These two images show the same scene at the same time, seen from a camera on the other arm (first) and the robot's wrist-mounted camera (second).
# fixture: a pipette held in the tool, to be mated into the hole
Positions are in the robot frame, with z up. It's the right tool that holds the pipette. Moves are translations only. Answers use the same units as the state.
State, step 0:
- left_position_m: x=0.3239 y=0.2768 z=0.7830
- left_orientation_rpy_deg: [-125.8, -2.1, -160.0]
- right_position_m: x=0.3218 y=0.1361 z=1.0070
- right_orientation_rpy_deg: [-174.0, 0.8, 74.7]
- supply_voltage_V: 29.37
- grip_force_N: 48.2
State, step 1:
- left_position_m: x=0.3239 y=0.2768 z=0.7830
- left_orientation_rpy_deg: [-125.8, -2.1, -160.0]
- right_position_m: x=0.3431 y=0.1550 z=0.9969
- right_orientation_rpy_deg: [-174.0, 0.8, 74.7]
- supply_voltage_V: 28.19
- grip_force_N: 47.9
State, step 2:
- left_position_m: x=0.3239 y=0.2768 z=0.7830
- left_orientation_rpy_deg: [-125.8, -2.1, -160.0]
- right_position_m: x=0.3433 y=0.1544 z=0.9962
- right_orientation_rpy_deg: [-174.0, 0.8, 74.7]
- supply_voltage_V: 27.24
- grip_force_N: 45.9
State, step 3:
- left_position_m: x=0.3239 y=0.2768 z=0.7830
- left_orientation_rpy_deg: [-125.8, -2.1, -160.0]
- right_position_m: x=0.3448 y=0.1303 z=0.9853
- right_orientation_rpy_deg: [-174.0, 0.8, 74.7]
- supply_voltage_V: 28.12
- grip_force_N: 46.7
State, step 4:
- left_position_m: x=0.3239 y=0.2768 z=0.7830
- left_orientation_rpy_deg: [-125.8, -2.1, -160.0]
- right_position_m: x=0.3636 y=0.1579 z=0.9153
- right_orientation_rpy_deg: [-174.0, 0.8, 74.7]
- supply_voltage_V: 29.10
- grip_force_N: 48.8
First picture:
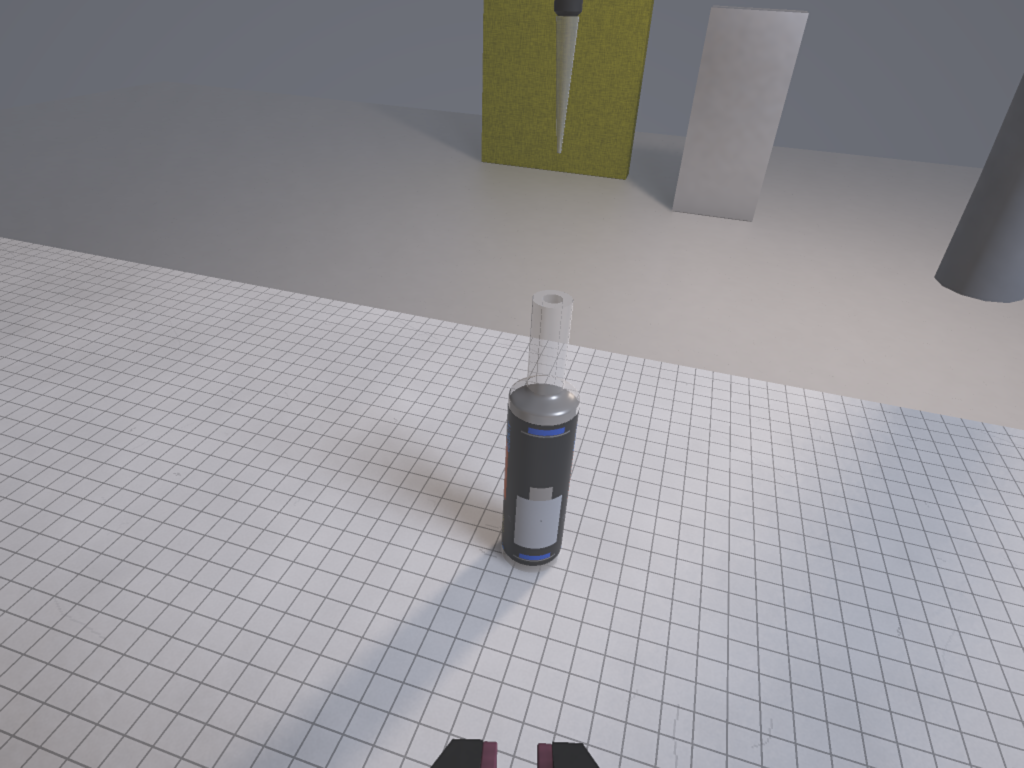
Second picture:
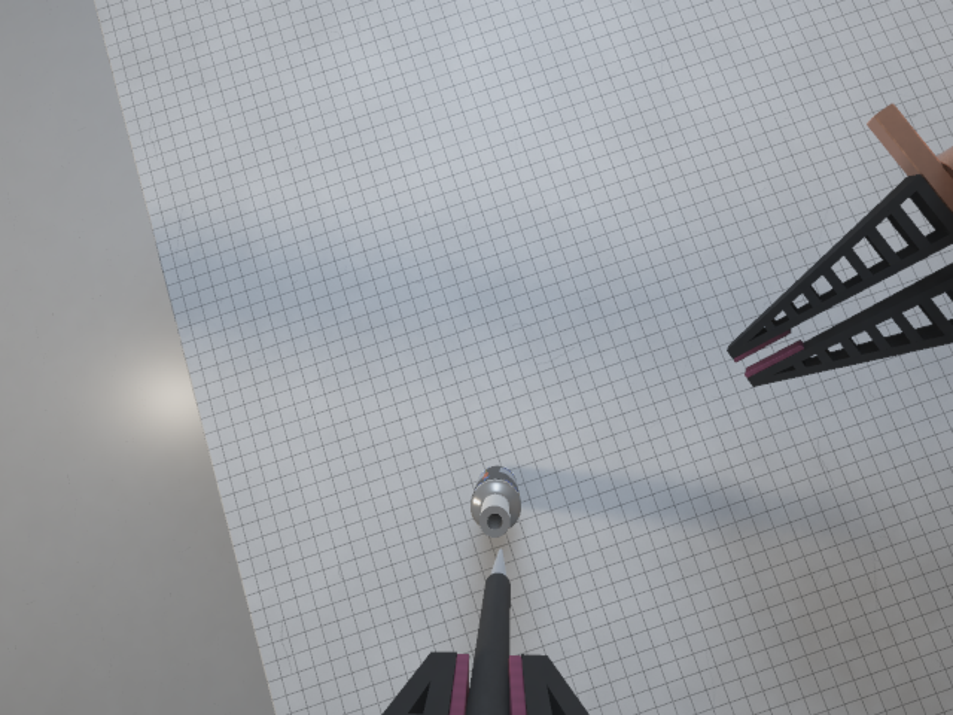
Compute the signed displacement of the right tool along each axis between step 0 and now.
x=0.0418 y=0.0218 z=-0.0917
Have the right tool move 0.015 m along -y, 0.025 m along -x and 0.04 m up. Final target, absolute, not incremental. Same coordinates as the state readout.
x=0.3386 y=0.1429 z=0.9553
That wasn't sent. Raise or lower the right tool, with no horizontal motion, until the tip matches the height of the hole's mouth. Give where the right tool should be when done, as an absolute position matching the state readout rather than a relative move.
x=0.3636 y=0.1579 z=0.8731
